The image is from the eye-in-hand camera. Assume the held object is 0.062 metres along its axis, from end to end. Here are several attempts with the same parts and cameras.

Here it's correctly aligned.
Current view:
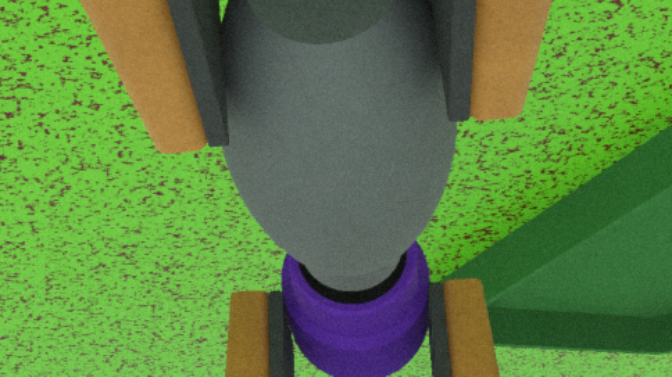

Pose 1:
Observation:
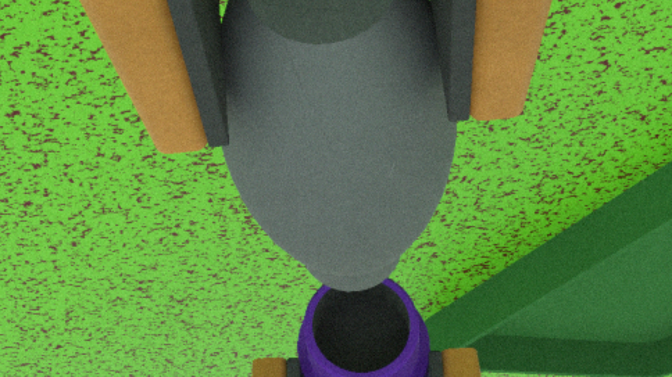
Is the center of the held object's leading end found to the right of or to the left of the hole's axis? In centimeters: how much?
0.01 cm left
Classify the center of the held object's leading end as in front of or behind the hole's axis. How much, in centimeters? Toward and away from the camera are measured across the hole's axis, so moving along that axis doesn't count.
0.02 cm behind

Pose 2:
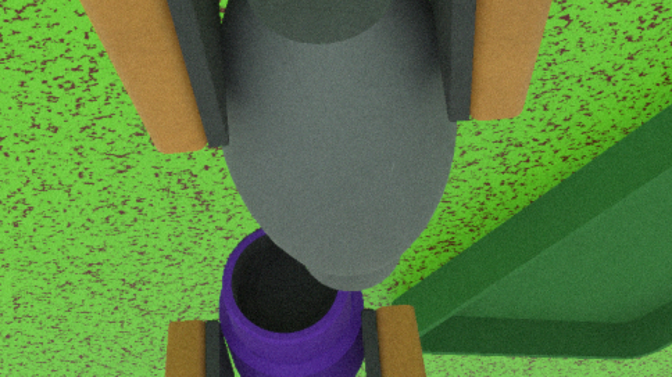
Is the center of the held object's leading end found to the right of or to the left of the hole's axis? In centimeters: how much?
0.88 cm right
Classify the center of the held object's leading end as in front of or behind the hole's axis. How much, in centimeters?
0.08 cm behind

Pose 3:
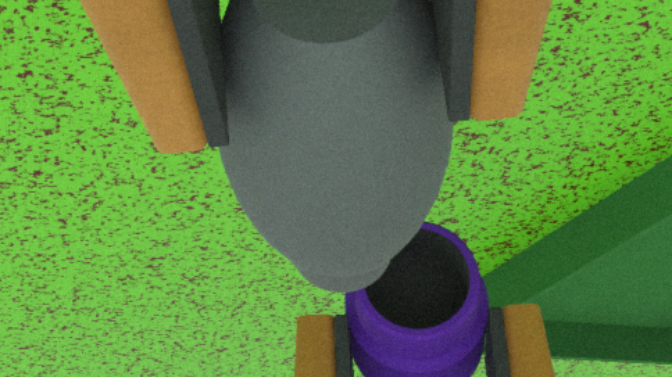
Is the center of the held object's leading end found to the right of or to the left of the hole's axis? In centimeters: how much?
0.91 cm left
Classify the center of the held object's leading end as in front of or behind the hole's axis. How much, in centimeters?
0.00 cm

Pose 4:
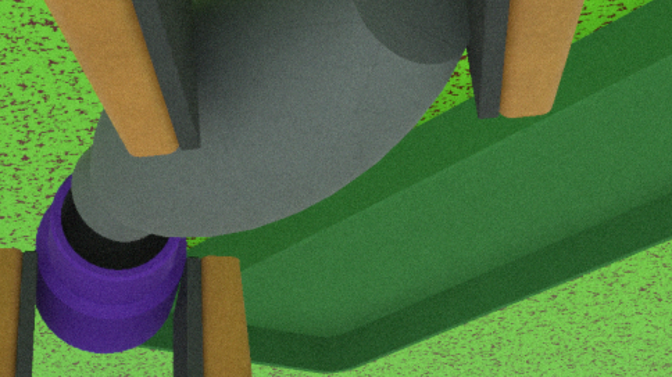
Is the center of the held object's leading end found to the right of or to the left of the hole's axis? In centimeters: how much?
0.05 cm left
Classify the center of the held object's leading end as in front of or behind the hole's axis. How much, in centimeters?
0.22 cm behind

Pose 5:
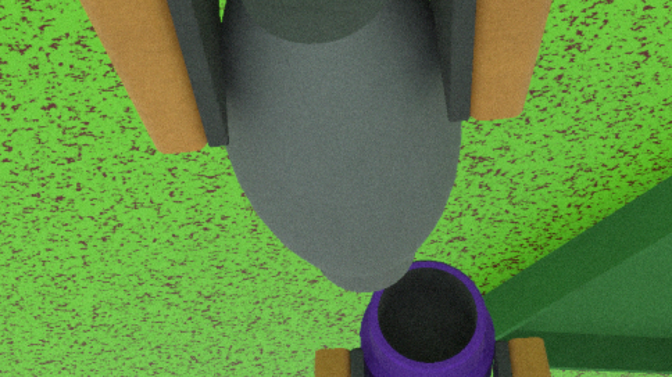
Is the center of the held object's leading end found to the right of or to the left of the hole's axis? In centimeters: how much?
0.77 cm left
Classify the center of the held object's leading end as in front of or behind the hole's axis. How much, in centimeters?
0.05 cm in front
